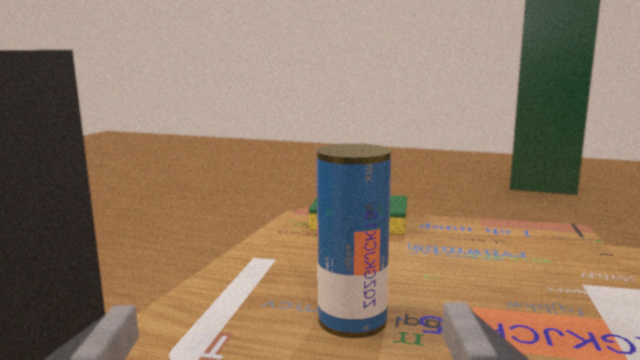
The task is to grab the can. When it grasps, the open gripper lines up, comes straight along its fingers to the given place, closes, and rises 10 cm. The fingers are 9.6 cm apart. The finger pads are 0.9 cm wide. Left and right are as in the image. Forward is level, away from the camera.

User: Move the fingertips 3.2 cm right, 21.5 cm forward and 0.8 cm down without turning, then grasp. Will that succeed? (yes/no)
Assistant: yes

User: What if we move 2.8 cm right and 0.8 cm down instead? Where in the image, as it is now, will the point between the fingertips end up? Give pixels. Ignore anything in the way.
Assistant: [378, 342]
